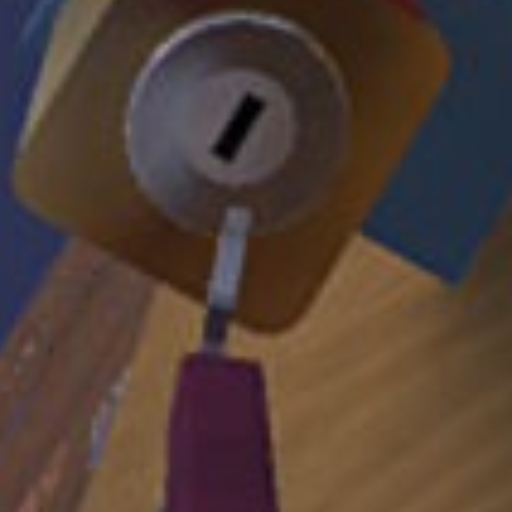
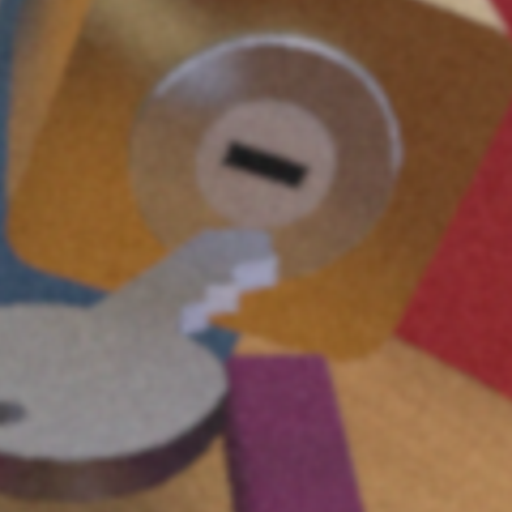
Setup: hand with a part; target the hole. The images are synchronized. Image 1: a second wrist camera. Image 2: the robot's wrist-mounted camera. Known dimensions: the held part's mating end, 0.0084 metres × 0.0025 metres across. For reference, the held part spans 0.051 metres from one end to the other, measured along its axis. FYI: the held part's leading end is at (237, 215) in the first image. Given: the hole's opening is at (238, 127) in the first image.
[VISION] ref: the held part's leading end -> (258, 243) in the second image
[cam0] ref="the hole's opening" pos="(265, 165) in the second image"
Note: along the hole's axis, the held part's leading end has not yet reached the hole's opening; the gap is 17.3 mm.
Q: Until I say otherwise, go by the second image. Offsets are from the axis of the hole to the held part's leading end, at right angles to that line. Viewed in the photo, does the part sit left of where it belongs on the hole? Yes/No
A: Yes
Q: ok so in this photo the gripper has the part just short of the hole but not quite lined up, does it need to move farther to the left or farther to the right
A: farther to the right
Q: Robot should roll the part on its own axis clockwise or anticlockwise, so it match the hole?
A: clockwise
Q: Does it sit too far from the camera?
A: No.
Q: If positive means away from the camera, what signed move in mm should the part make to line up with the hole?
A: +1.1 mm
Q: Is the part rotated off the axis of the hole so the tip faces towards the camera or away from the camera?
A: away
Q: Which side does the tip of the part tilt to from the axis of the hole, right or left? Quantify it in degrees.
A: 27 degrees right
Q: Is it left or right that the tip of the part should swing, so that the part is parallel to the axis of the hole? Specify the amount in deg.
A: 27 degrees left
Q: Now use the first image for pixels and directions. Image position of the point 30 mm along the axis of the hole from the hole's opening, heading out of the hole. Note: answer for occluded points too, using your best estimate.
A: (252, 252)
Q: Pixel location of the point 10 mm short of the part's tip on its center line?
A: (220, 302)
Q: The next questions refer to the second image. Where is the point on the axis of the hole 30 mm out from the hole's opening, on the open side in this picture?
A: (302, 317)
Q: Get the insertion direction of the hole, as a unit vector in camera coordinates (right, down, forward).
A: [0.02, -0.51, 0.86]
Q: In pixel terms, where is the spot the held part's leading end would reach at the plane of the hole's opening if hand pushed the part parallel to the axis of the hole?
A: (239, 161)
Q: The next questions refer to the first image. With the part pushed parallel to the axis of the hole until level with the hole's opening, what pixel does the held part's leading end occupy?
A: (231, 147)
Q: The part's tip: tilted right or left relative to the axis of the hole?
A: right
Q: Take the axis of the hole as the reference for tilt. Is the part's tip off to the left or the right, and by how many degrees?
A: The right, 15°
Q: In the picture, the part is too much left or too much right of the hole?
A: Too much left
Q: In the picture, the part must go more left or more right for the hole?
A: More right
